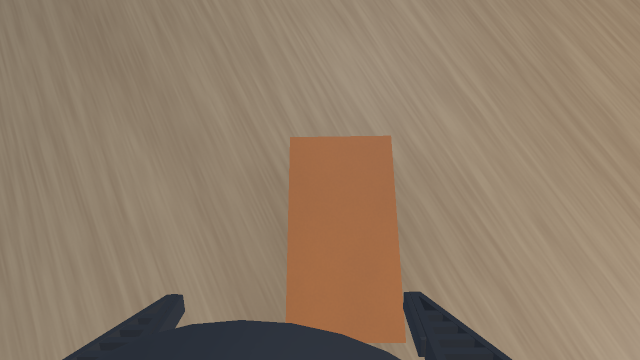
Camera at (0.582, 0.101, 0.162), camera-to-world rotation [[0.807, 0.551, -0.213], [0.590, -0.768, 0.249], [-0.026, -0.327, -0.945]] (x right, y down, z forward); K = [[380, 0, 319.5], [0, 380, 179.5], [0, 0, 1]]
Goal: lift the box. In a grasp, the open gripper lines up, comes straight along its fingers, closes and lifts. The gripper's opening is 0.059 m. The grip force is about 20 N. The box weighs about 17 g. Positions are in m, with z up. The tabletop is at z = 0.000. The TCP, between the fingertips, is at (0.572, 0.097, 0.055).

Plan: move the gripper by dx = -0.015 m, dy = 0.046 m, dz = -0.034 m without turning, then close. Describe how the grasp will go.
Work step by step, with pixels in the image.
Open fingertips: (267, 181) and (417, 178)
Their height above the table: 0.021 m
Way in: clear.
The fingers overlap it by 0.003 m from their tips.
Width at the pads: 0.040 m
Once gripped, the pads press on it head-on.
Weight: about 17 g
Center of mass: (341, 235)
The pads can hold that.
Answer: It's held firmly, and lifts cleanly.

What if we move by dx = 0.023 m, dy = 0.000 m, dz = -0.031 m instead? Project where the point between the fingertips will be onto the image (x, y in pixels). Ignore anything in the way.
(355, 345)

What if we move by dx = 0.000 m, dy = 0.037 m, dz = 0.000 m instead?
(369, 195)

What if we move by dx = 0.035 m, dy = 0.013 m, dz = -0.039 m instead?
(403, 335)

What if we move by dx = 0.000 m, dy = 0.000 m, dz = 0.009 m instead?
(289, 300)

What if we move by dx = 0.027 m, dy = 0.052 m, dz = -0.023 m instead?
(453, 225)

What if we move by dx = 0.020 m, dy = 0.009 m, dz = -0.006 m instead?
(372, 318)
